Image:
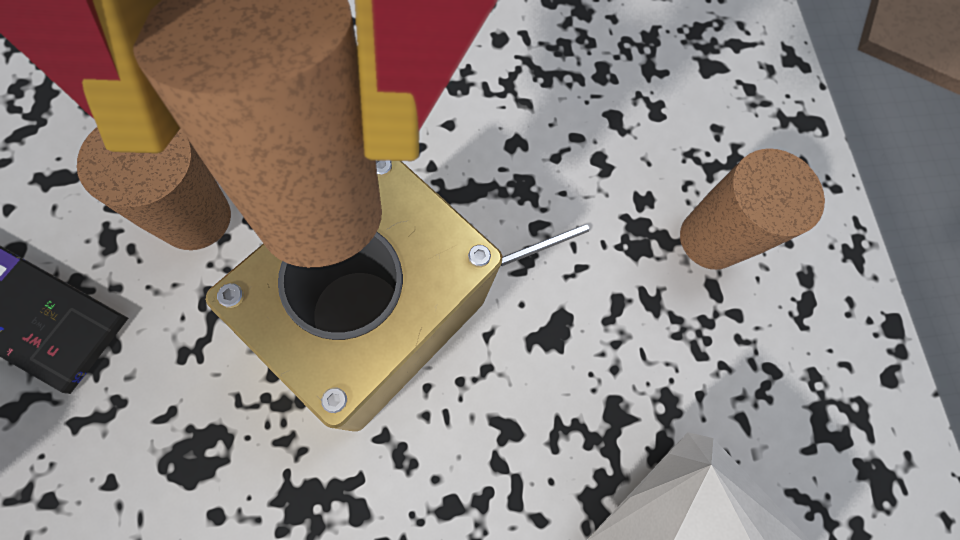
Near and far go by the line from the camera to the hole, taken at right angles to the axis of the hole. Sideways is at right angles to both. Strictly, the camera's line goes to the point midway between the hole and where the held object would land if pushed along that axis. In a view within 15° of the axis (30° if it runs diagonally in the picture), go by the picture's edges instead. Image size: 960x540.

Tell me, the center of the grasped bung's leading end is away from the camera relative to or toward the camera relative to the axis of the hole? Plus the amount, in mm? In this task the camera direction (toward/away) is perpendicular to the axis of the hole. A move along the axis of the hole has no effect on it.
Away, 2.6 mm

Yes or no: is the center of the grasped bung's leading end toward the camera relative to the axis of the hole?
No

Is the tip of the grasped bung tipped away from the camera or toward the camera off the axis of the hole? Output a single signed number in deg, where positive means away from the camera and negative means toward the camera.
-17

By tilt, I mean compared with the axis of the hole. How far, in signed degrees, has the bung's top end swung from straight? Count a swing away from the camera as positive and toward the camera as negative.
+17°

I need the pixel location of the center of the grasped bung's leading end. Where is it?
(321, 217)

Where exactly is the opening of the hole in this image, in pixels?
(340, 278)

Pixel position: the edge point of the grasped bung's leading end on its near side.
(342, 260)

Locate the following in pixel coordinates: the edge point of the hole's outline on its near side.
(363, 326)

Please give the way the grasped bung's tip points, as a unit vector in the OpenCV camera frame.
[0.01, 0.55, 0.83]

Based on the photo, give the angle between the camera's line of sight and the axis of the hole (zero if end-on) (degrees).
18°

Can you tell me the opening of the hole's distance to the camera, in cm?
14.4 cm

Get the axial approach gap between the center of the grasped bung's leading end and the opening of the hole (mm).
32.3 mm

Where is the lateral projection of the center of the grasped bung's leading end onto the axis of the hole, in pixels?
(318, 231)

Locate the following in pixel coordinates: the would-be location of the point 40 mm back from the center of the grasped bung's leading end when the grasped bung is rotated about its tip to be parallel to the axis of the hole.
(268, 98)

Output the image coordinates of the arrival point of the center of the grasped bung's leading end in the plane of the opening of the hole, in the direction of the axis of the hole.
(343, 266)
